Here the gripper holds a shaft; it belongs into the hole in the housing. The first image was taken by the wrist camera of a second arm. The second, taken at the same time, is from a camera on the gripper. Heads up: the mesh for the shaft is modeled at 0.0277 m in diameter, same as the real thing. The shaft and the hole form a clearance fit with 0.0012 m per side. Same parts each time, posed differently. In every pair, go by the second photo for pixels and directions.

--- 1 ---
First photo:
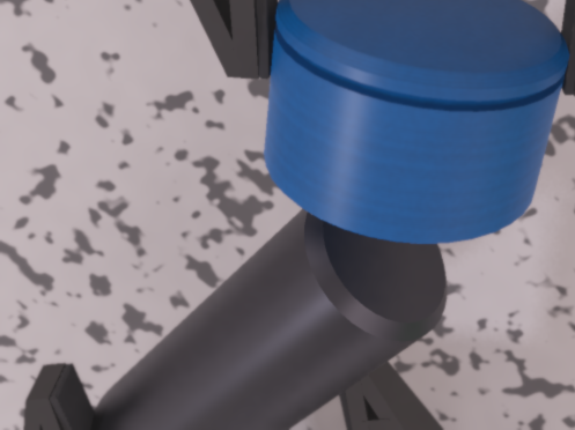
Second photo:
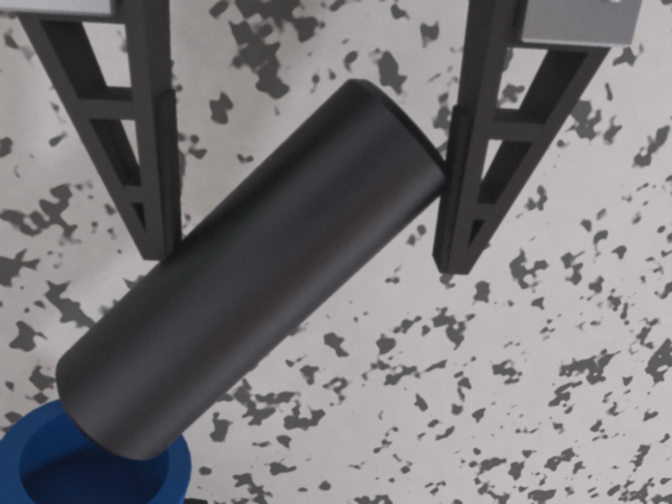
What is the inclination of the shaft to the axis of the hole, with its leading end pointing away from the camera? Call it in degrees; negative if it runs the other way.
-10
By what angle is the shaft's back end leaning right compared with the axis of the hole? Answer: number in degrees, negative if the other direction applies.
31
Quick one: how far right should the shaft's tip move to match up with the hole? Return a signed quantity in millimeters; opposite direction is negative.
0.1
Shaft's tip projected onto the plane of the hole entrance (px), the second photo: (96, 462)
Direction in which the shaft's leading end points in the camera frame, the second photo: [-0.73, 0.68, 0.10]

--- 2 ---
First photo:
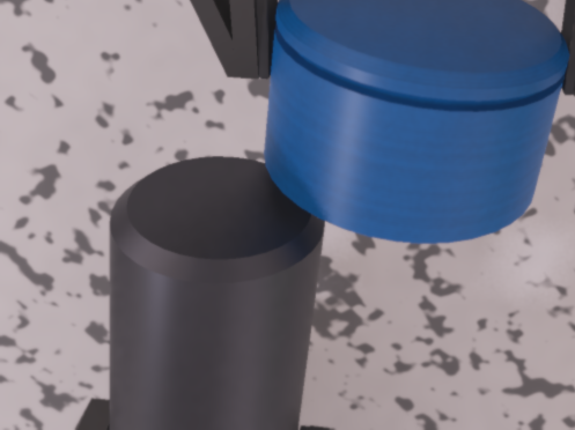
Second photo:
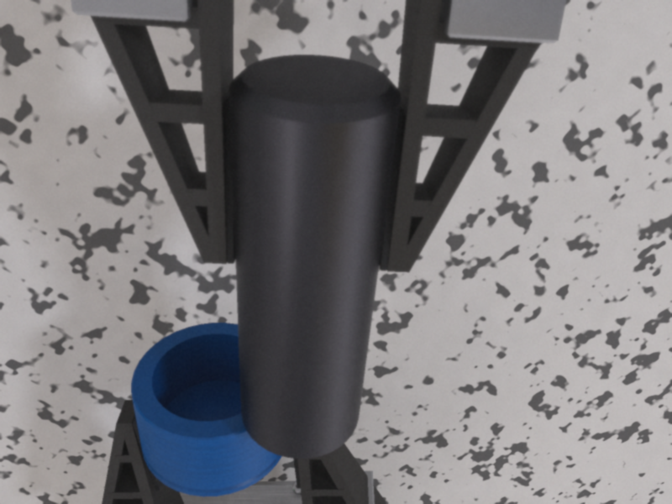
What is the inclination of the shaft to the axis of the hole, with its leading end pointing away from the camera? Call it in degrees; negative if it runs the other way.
0
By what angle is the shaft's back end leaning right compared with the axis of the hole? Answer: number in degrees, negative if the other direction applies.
0
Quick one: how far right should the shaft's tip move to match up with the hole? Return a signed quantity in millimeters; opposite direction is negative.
-21.3
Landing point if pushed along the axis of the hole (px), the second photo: (300, 420)
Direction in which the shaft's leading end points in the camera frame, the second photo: [-0.06, 0.82, 0.57]

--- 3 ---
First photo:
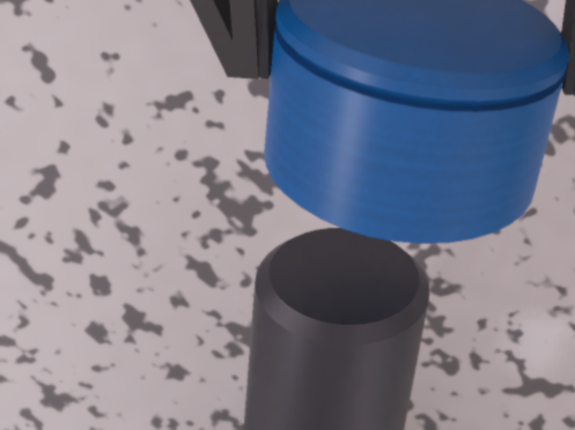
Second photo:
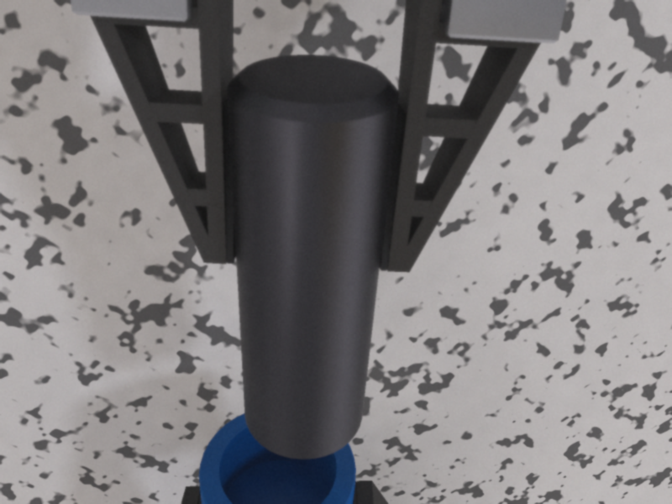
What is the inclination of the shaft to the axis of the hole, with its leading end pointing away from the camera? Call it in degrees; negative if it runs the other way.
0
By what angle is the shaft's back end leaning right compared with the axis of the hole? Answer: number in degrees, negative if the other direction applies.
-1
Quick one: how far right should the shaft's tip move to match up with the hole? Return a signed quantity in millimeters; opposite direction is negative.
-5.9
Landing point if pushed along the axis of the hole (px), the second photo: (301, 468)
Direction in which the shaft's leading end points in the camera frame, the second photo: [-0.04, 0.82, 0.57]

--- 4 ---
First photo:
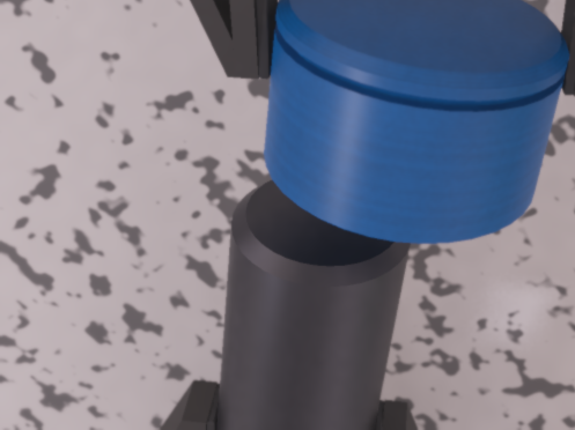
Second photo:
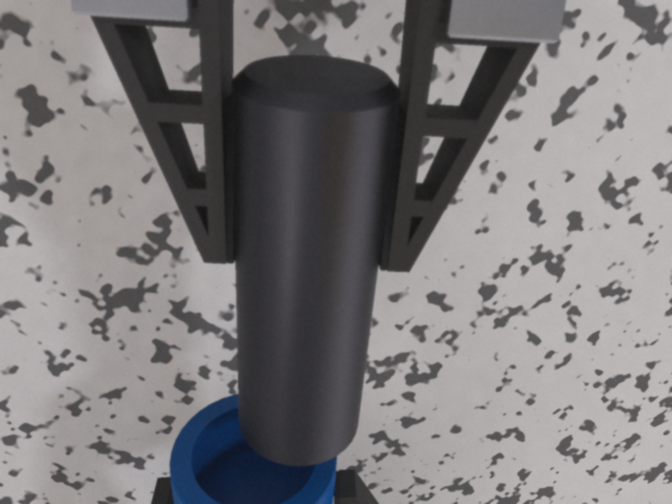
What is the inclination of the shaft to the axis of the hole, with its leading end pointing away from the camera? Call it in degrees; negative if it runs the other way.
-2
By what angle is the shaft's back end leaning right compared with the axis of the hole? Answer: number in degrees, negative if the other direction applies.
0
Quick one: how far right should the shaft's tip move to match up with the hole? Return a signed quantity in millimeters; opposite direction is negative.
-10.3
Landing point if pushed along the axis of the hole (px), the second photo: (297, 453)
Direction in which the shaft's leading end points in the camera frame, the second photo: [-0.06, 0.85, 0.52]
